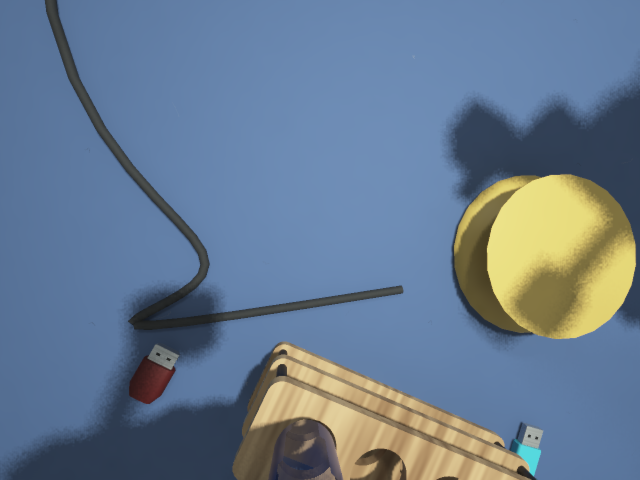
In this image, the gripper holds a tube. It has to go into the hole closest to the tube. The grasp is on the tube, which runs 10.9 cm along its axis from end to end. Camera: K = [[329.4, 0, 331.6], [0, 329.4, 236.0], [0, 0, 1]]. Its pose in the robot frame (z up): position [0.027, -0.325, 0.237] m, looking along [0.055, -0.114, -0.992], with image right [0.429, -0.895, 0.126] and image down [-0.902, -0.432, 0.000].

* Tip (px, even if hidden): (304, 452)
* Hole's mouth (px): (306, 449)
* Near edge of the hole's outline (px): (304, 419)
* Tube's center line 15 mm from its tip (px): (305, 469)
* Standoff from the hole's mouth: 6.5 mm
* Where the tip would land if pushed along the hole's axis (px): (303, 442)
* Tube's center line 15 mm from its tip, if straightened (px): (306, 479)
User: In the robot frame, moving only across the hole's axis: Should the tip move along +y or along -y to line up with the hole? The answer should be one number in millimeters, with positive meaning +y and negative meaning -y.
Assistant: -2.3
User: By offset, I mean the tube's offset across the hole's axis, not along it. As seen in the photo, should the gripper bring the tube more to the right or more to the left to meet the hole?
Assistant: It should bring it more to the right.
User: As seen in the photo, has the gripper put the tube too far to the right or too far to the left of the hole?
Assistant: It has put it too far to the left.
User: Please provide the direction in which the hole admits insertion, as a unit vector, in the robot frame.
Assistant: [0.00, 0.00, -1.00]
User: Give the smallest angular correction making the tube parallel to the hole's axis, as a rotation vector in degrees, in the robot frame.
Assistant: [7, -11, 0]
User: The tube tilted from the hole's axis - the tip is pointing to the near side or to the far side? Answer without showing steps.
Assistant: Far side
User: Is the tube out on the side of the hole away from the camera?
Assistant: No
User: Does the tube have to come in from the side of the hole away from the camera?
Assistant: No
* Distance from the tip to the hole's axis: 3.2 mm
